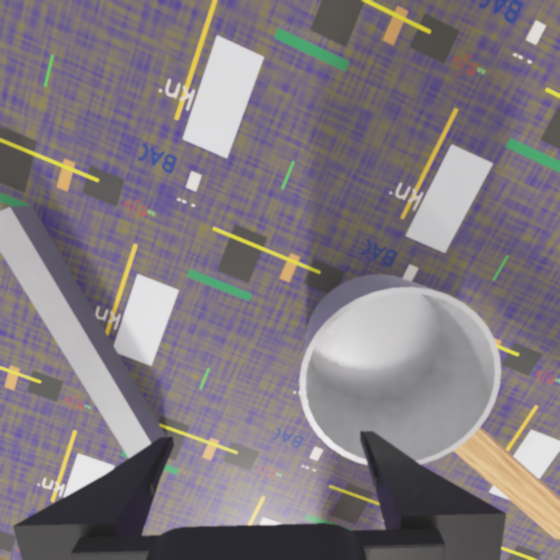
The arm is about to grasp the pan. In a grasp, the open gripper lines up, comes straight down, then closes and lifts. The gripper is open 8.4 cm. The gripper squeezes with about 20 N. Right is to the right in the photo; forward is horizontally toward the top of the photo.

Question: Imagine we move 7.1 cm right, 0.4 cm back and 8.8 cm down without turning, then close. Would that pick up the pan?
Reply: No.

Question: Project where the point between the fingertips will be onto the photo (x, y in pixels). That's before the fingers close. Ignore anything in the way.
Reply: [375, 358]
